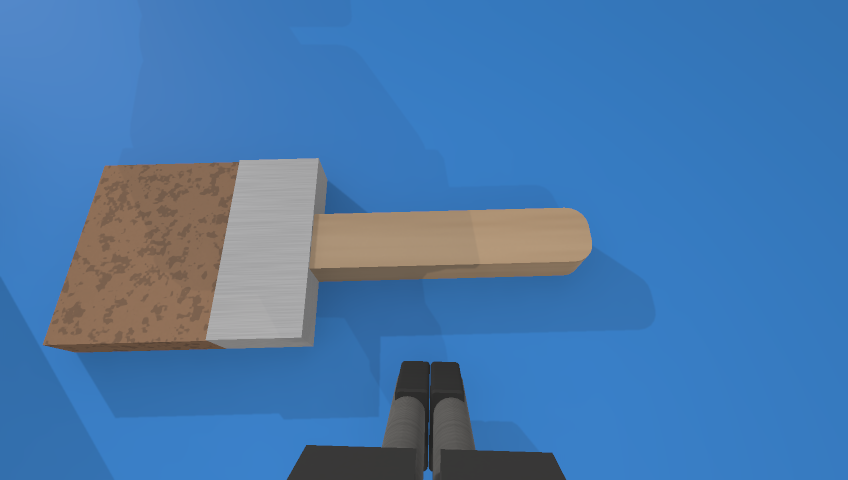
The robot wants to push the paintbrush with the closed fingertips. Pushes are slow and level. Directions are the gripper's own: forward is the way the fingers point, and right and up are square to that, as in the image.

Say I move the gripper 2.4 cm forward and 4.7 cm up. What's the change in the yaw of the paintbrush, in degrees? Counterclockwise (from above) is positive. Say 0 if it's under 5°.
18

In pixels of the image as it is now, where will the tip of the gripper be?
(432, 222)

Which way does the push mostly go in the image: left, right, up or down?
up

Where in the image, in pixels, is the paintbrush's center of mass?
(284, 249)
